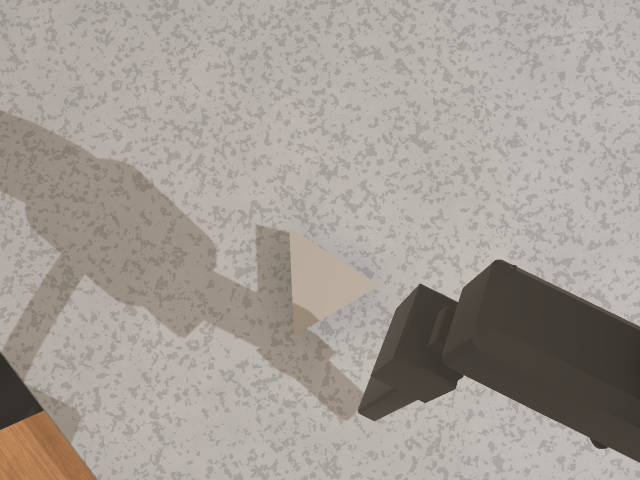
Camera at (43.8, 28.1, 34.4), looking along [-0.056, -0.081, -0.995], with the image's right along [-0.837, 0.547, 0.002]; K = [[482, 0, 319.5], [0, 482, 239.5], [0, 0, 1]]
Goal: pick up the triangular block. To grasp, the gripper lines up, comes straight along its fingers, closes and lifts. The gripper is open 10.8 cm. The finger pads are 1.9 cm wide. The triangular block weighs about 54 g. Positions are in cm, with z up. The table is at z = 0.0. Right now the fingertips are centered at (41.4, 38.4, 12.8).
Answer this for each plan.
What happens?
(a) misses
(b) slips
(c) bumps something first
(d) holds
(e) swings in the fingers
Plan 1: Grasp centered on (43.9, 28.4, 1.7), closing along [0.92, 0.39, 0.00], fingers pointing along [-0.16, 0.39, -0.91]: d
